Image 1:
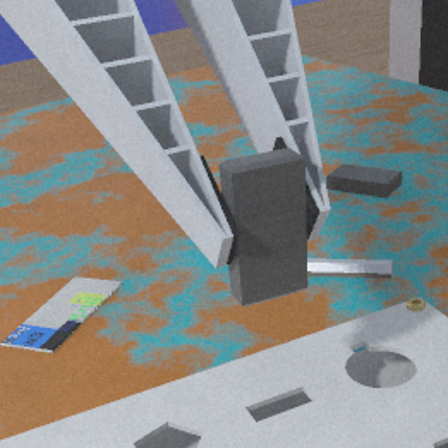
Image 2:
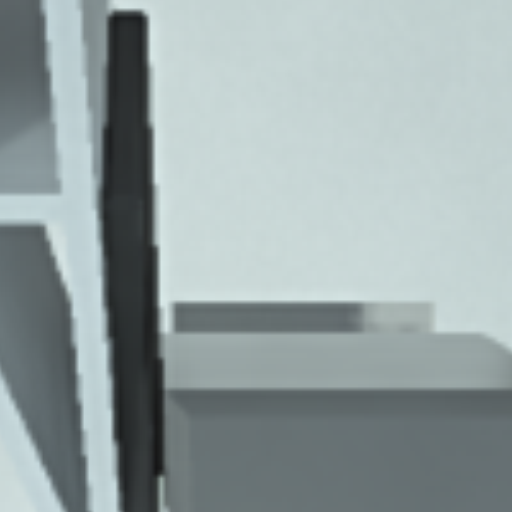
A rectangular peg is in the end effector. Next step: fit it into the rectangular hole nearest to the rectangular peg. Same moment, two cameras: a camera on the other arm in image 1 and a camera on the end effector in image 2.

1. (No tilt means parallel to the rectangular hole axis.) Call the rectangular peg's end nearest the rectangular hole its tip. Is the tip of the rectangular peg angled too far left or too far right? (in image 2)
Too far left

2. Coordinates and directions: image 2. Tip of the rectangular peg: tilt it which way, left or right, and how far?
2° to the right

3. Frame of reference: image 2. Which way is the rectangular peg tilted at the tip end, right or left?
Left

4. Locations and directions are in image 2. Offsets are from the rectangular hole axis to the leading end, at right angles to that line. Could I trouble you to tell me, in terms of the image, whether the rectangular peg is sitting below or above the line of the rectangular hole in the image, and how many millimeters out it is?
Above, 0.9 mm
